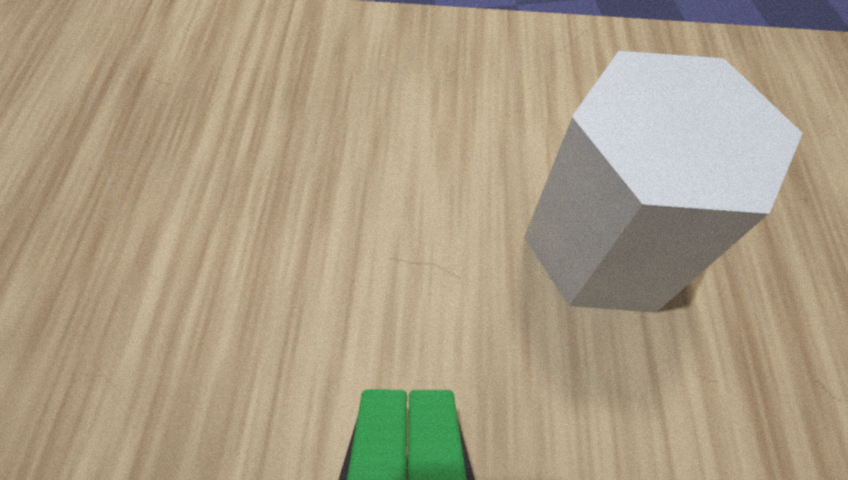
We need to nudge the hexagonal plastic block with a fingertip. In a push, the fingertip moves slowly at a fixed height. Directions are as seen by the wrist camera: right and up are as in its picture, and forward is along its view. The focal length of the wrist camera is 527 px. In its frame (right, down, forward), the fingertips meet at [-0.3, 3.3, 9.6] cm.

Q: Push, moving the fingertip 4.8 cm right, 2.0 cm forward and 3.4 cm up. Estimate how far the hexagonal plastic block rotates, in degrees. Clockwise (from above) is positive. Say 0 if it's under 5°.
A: -27
